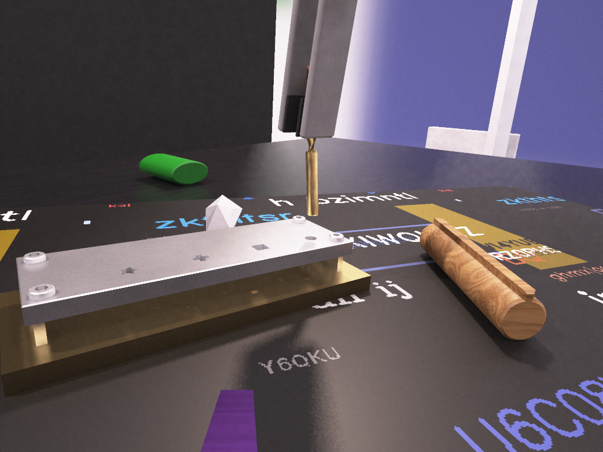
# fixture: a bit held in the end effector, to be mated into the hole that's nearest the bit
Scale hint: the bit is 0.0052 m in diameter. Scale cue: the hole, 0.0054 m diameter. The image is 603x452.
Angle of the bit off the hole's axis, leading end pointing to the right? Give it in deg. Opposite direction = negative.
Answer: 5
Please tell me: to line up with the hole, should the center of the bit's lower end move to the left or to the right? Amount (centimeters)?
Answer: 0.02 cm left
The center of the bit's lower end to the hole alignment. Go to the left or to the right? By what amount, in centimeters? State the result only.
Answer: 0.02 cm left
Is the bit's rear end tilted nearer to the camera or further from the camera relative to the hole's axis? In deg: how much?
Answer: 4° further
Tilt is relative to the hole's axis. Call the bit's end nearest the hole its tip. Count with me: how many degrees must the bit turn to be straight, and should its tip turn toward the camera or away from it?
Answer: 4 degrees, away from the camera.
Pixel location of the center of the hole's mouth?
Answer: (310, 238)
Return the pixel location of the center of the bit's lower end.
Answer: (312, 215)
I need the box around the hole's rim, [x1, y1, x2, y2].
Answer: [304, 236, 316, 240]
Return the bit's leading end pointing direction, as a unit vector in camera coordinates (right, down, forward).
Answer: [0.03, 0.97, 0.23]
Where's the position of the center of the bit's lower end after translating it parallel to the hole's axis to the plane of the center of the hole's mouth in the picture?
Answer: (311, 237)
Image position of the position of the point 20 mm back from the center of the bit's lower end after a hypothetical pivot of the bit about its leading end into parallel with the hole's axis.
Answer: (316, 170)
